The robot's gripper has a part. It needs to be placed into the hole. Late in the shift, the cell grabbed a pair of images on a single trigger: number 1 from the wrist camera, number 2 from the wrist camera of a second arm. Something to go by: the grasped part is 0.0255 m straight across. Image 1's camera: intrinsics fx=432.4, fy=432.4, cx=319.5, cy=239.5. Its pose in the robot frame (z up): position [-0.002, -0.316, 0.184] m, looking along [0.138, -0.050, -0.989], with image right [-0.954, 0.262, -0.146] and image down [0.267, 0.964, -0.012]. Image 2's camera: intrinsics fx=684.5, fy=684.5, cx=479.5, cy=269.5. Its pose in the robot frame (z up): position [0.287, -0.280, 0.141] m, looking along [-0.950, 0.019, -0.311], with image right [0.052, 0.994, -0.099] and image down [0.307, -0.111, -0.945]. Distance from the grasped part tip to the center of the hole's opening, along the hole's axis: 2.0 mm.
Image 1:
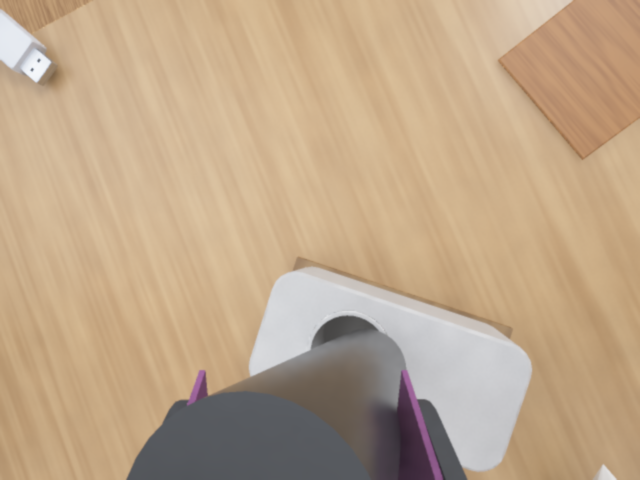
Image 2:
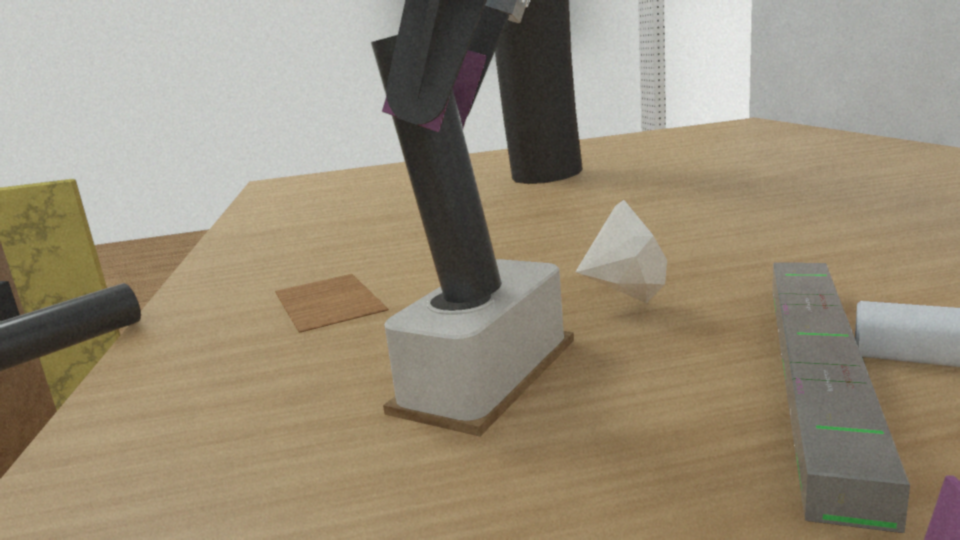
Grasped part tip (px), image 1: (366, 368)
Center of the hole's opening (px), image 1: (348, 354)
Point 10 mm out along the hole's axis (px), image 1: (345, 362)
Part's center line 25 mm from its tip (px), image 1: (357, 382)
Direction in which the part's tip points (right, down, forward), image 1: [0.21, 0.14, 0.97]
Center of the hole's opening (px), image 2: (460, 299)
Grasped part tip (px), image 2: (472, 289)
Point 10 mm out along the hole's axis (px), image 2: (458, 276)
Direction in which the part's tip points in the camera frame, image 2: [0.24, 0.91, 0.33]
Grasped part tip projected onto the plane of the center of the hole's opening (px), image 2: (473, 293)
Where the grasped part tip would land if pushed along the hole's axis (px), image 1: (366, 366)
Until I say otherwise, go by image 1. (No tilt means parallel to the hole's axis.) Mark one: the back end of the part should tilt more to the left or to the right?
right
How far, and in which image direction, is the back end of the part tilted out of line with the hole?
5° to the left
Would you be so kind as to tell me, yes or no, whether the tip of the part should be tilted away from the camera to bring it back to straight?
No
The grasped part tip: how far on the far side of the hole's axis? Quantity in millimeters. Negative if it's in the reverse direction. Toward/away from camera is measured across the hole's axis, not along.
2.6
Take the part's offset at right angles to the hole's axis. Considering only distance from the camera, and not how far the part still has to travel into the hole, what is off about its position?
It is too far from the camera
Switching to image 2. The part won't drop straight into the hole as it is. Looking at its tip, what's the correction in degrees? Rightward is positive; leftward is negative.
-8°
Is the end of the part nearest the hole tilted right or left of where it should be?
right
